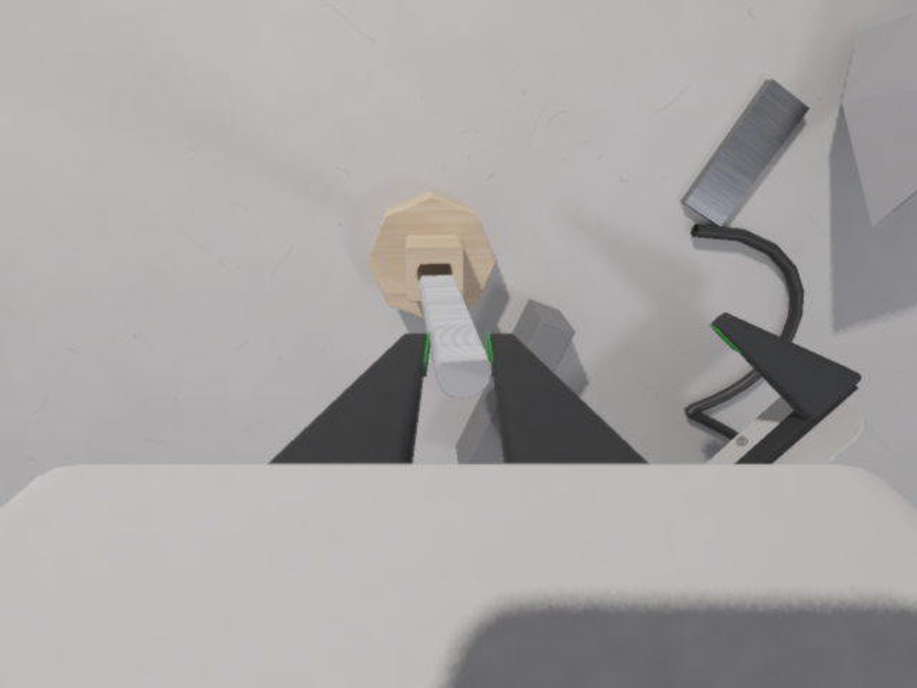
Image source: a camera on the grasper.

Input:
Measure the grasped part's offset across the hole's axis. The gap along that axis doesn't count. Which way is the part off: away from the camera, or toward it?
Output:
toward
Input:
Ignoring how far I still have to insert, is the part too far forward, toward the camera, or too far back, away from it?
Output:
It's too far forward.
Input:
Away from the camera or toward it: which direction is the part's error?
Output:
Toward the camera.
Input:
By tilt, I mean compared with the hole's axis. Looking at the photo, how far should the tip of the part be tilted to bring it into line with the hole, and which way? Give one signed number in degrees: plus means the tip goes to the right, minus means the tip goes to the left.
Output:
3.3°
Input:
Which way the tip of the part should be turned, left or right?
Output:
It should be turned to the right.
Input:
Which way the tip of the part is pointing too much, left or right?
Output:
It points too much to the left.
